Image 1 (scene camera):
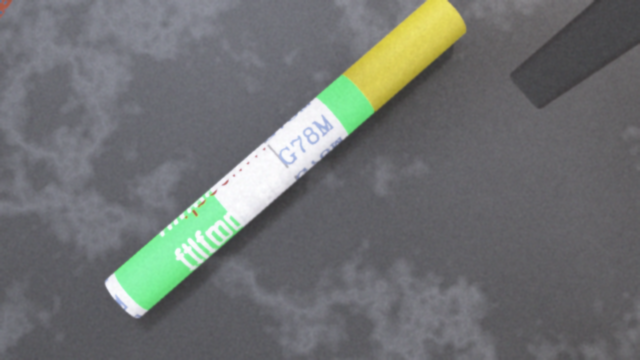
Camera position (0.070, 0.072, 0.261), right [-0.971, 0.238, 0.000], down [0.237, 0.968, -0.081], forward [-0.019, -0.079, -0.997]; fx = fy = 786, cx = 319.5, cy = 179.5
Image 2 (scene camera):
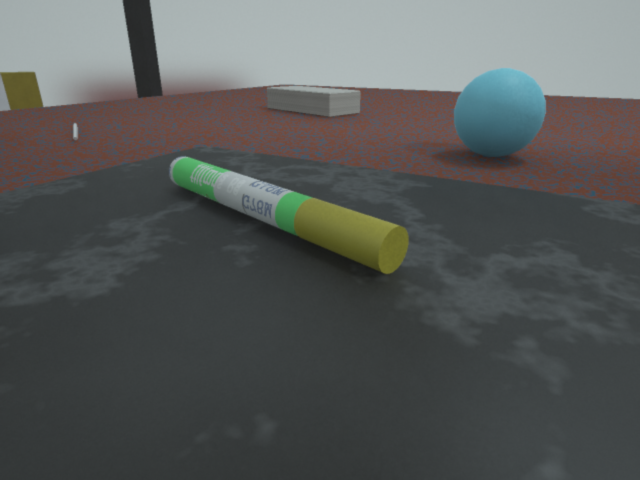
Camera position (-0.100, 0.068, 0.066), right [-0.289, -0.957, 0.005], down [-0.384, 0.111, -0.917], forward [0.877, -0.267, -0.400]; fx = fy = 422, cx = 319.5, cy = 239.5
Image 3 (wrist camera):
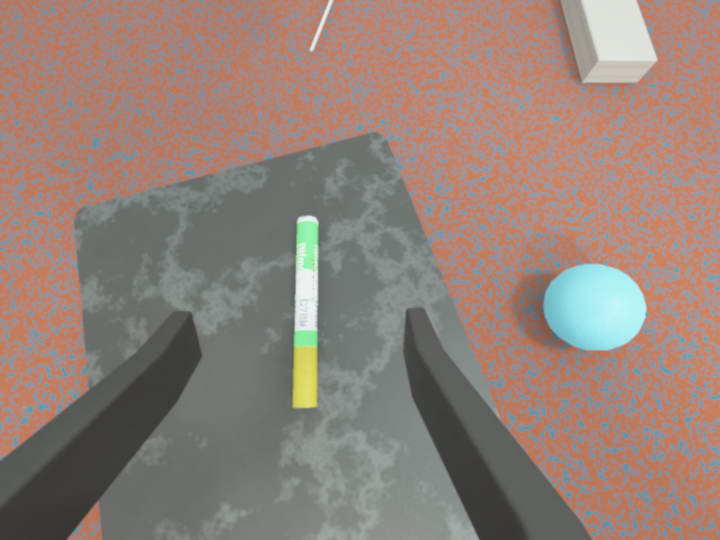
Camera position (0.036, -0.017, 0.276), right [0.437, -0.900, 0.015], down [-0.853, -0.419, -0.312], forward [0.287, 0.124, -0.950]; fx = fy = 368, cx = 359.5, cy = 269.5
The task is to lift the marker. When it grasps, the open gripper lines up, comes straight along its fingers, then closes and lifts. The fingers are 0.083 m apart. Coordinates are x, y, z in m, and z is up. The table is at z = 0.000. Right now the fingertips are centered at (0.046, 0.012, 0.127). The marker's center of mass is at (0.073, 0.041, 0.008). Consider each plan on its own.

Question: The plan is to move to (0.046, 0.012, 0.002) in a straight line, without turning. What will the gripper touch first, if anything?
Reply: The table

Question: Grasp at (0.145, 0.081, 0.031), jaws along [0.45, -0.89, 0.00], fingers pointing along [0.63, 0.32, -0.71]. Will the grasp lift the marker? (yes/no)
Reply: no

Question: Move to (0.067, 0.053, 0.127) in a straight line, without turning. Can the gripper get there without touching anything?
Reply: Yes.

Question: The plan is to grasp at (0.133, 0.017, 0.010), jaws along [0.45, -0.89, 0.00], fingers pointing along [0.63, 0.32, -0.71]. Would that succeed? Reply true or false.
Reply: false

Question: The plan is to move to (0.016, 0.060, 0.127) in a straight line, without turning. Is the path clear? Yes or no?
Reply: Yes

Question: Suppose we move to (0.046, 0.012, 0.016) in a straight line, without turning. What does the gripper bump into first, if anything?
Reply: Nothing

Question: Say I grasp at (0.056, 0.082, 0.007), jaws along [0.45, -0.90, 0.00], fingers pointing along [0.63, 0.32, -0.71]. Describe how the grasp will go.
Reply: A finger hits the marker on the way in.

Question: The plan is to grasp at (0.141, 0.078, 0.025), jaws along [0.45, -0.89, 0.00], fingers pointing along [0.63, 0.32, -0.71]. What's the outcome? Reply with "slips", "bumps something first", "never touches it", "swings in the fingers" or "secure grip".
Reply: never touches it

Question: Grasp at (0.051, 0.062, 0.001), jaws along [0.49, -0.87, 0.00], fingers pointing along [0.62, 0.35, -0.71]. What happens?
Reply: A finger hits the table on the way in.
